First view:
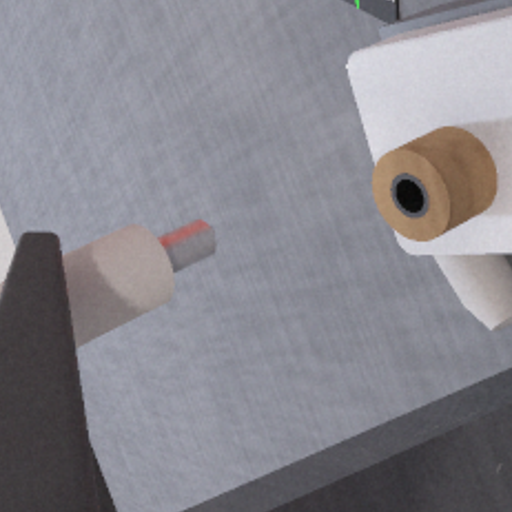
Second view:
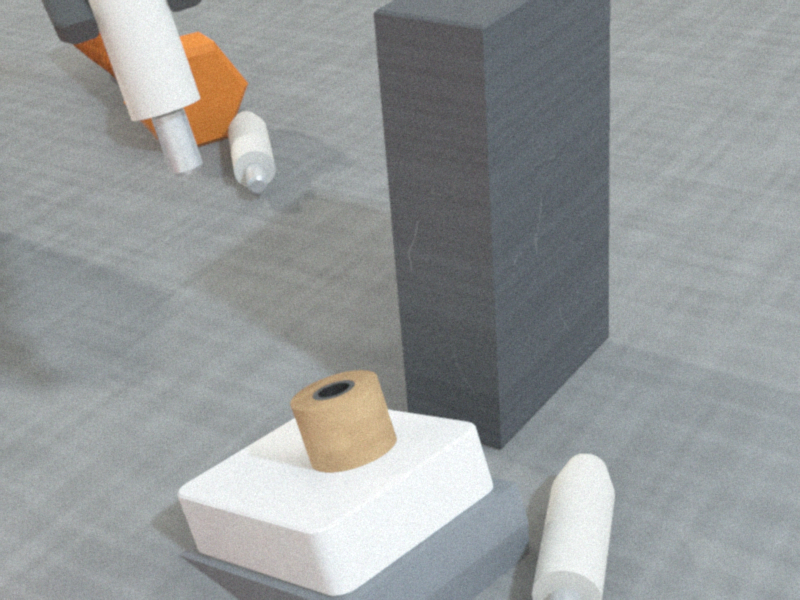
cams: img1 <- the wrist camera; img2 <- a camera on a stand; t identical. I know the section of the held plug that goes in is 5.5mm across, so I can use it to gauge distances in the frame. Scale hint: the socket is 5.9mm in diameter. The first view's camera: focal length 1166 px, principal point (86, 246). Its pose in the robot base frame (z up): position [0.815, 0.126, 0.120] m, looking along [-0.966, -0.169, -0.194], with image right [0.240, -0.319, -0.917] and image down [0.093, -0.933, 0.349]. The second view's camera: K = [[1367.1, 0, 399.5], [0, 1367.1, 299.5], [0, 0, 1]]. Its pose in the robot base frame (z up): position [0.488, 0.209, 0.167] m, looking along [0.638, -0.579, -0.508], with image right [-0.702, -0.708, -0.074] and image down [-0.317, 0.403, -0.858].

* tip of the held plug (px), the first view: (207, 235)
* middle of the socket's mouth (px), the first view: (409, 195)
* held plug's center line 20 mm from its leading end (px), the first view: (93, 290)
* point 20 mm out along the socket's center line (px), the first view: (323, 239)
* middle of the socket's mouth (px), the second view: (333, 390)
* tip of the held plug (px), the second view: (188, 172)
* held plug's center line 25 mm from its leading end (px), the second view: (136, 25)
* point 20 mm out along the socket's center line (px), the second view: (298, 285)
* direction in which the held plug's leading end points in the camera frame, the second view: [0.29, 0.91, 0.29]
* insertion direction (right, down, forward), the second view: [0.29, 0.91, 0.29]
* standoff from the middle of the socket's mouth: 44.4 mm
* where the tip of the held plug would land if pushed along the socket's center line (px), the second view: (273, 412)
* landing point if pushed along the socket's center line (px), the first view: (418, 134)
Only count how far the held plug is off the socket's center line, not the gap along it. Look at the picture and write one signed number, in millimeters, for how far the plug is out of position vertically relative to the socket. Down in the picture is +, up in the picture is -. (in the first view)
-8.1 mm
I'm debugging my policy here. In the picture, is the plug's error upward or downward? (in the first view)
Upward
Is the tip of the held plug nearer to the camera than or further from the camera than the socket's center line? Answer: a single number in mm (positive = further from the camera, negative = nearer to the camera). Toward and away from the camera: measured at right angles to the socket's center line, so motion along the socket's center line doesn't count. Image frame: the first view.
-7.8
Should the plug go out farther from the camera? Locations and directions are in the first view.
Yes
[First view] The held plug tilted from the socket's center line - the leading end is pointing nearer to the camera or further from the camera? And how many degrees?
0°
